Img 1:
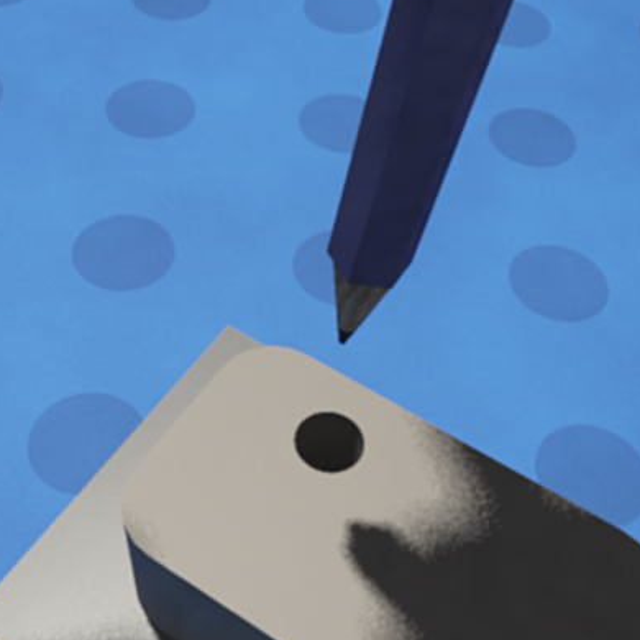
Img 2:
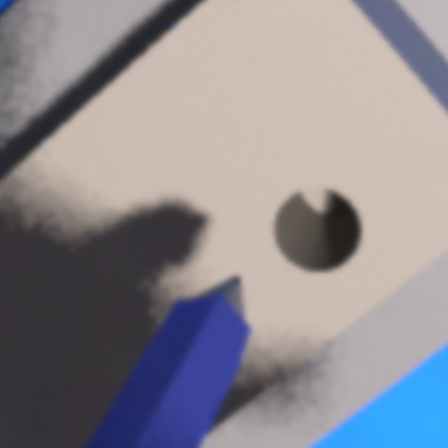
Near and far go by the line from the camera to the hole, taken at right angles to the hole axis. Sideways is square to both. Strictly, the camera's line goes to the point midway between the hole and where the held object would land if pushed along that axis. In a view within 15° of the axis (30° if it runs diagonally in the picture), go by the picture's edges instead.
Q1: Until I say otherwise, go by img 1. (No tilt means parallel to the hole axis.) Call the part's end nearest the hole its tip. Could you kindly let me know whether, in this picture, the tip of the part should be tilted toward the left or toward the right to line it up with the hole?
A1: The tip should be tilted toward the right.

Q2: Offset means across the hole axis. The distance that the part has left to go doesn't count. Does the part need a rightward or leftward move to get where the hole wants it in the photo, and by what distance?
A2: Rightward, 1.0 mm

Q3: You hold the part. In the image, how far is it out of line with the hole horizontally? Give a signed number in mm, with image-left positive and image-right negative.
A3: +1.0 mm

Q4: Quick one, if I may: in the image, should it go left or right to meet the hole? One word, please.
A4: right

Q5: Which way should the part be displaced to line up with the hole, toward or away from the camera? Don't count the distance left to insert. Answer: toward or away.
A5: away

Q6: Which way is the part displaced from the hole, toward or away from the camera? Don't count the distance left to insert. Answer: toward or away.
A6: toward
